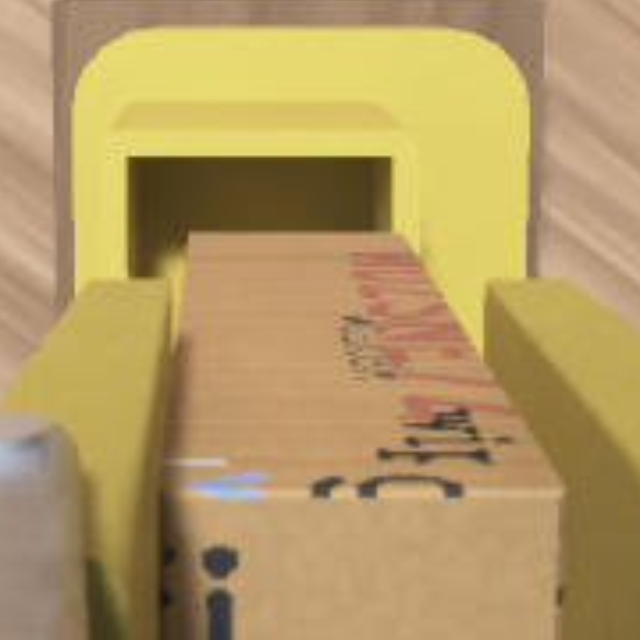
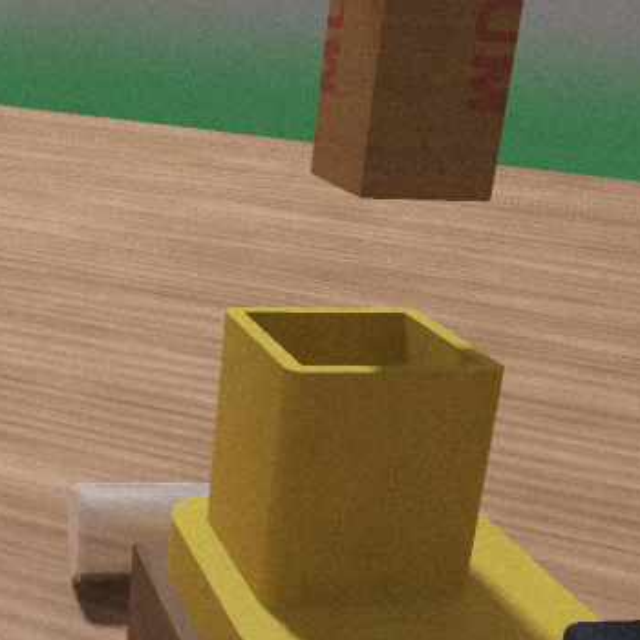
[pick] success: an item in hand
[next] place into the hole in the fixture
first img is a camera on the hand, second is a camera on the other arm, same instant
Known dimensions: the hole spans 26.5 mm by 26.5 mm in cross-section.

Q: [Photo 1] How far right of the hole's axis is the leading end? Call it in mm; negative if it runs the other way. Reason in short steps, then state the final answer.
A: Leading end at [294, 336], hole at [259, 287]
Gap along the axis ≈ 21.7 mm
Pushed straight in, it lands at [286, 292]
Its miss has a component of 27.2 px right
Scale that way ≈ 9.98 px/mm
Offset = 27.2 / 9.98 = 2.7 mm
Final answer: +2.7
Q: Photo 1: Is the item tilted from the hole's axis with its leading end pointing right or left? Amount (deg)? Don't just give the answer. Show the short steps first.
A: Leading end at [294, 336]
50 mm back along its center line: [324, 496]
If it were straight, that would be at [324, 496]
The difference has a component of 0.0 px right
At about 15.96 px/mm, that's 0.0 / 15.96 = 0.0 mm
Its back end leans asin(0.0 / 50) = 0° that way
Final answer: 0°
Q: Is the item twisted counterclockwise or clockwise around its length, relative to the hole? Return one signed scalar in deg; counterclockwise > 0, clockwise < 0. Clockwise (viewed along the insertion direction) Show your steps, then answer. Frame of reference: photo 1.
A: Across its leading end, its midline runs from [189, 336] to [400, 336]
Matched to the hole, that would run from [189, 336] to [400, 336]
So it's rolled about 0°
Final answer: 0
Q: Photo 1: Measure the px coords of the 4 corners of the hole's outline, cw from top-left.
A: [126, 156], [393, 156], [390, 416], [128, 416]
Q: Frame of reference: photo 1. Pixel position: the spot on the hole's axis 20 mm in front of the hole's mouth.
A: [263, 326]
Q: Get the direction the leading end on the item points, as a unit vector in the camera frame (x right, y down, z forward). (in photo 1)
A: [0.00, -0.15, 0.99]
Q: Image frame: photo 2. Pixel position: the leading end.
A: [396, 188]
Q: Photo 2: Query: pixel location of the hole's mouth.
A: [357, 336]
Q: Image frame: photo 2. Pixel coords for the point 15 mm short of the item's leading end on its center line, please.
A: [412, 76]
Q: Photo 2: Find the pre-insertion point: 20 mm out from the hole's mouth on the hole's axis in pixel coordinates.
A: [375, 198]
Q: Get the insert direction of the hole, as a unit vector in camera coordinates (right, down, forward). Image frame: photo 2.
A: [-0.06, 0.93, 0.36]
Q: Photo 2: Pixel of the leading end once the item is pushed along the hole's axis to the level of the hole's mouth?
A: [376, 337]
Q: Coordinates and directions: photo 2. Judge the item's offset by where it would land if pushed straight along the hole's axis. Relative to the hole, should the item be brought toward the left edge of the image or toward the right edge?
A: It should be brought toward the left edge.
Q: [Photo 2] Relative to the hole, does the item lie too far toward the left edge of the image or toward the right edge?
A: It lies too far toward the right edge.
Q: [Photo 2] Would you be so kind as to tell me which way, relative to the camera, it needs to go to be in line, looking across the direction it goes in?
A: Toward the camera
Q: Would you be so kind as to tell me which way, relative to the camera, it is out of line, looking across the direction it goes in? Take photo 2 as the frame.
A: Away from the camera
